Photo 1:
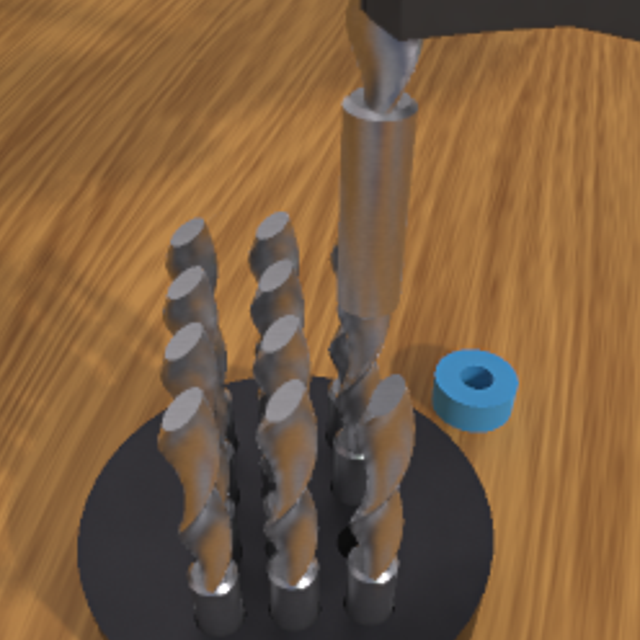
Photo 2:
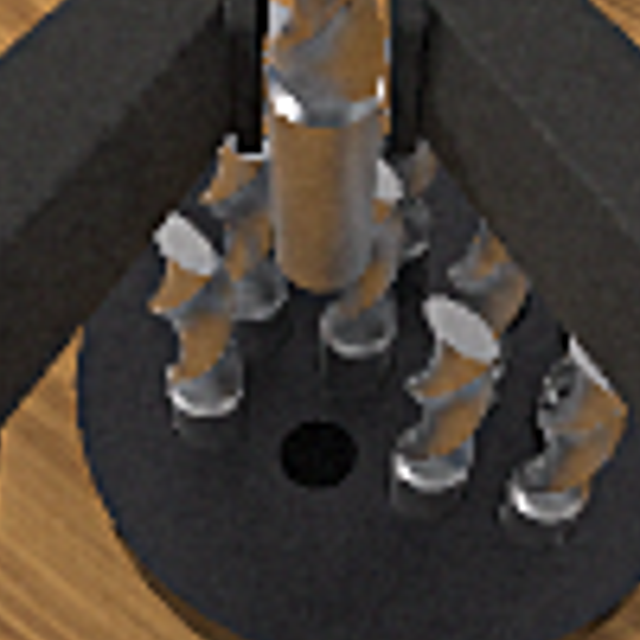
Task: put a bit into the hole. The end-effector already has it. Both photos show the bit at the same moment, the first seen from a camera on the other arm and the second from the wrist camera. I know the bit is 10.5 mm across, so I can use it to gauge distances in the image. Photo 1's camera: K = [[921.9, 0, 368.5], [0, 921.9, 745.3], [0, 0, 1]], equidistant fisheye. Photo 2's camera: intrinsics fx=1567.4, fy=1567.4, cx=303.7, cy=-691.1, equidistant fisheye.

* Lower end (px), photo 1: (368, 302)
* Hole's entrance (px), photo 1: (361, 542)
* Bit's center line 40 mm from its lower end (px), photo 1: (381, 94)
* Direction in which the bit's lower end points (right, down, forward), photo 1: [-0.04, 0.38, 0.92]
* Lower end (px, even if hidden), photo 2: (323, 252)
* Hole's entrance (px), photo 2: (317, 454)
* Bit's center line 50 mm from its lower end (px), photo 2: (326, 10)
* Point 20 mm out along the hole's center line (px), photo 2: (318, 413)
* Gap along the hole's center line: 71.9 mm
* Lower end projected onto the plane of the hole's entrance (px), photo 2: (320, 444)
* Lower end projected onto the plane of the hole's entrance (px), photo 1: (354, 543)
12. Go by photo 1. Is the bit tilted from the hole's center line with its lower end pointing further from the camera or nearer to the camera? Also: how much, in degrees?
0°
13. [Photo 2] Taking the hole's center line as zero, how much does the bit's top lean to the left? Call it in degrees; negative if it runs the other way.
0
